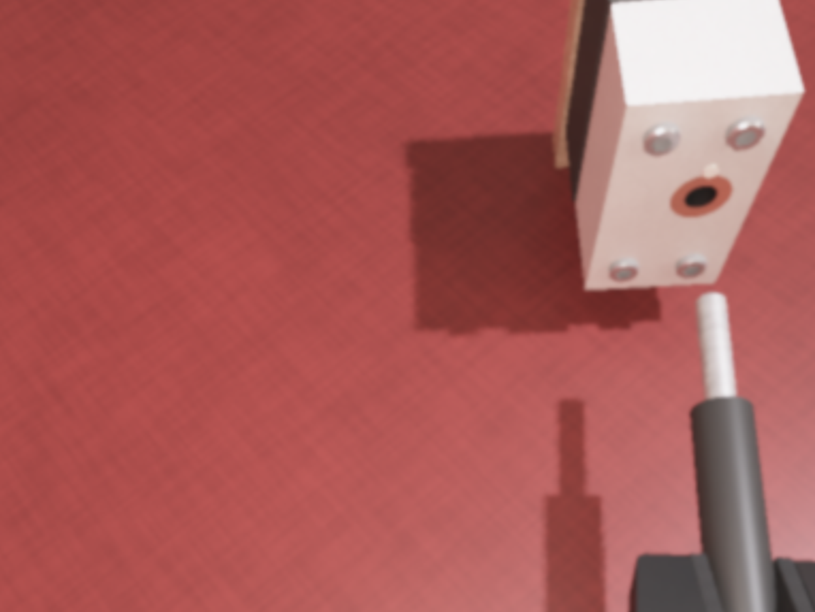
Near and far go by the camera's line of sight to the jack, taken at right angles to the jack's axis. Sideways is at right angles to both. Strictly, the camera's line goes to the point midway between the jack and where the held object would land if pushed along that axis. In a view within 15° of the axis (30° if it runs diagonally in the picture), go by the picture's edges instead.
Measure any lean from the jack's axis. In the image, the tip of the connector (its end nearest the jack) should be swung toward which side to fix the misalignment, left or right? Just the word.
left
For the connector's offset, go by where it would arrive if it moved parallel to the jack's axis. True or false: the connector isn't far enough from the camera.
False
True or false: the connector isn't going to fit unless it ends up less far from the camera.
True
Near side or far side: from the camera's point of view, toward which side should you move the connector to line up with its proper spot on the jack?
Near side
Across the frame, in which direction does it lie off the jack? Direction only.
left
